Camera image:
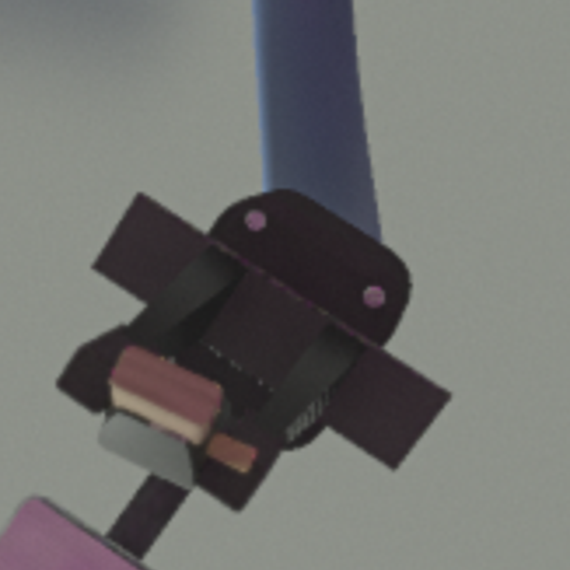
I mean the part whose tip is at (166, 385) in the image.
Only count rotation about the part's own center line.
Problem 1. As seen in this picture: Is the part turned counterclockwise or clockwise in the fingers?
counterclockwise
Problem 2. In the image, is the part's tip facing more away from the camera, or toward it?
toward
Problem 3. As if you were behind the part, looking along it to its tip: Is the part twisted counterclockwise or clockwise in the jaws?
clockwise
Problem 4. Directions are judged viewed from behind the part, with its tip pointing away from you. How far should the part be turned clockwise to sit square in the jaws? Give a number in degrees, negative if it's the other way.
-9
